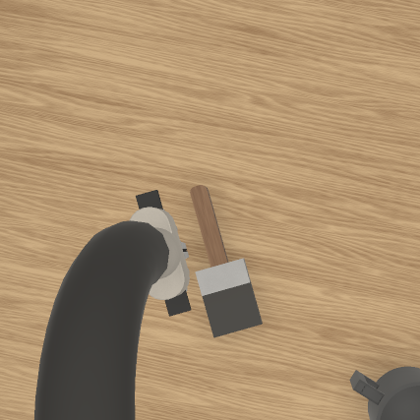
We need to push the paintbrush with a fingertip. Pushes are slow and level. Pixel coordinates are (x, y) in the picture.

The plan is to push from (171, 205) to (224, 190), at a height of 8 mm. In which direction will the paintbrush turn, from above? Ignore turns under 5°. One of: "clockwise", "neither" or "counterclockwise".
clockwise
